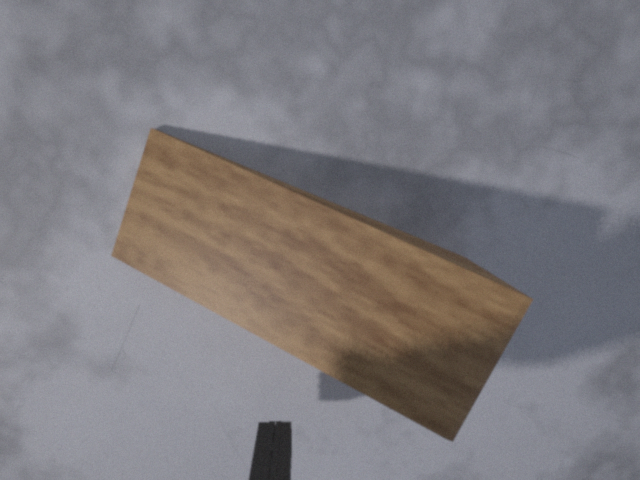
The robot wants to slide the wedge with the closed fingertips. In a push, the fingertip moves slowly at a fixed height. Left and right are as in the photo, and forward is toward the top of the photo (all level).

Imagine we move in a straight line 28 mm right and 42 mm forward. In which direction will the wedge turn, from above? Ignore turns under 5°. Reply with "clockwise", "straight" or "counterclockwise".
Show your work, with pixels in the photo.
The push goes from [275, 435] to [360, 320].
In the photo, it goes mostly up.
The center of mass is at [340, 284]. Projected to the push's height, it's at [341, 288].
The push's line passes right of the center of mass.
Pushing up, right of the center of mass, turns it counterclockwise.
Answer: counterclockwise
